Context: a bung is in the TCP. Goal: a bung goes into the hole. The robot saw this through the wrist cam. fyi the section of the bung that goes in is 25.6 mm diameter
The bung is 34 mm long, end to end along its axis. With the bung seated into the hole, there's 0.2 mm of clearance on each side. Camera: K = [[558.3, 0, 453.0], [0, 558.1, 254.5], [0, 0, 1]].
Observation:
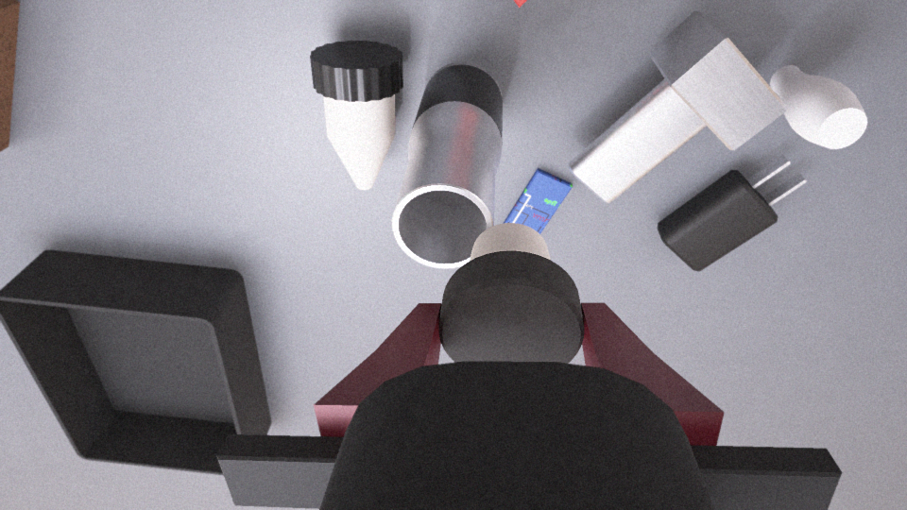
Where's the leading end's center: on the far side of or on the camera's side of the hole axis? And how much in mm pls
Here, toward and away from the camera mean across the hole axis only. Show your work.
Leading end at (509, 254), hole at (442, 228)
Gap along the axis ≈ 1.4 mm
Pushed straight in, it lands at (509, 251)
Its miss has a component of 17.4 px away from the camera
Scale that way ≈ 2.77 px/mm
Offset = 17.4 / 2.77 = 6.3 mm
So: far side, 6.3 mm
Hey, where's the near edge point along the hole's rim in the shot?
(443, 190)
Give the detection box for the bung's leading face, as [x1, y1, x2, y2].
[472, 223, 547, 282]
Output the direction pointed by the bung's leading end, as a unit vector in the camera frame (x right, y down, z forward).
[0.07, -0.60, 0.80]
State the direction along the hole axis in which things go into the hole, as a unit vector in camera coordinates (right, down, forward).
[0.07, -0.60, 0.80]
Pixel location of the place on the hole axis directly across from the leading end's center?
(441, 231)
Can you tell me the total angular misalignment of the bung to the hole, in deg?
0 degrees
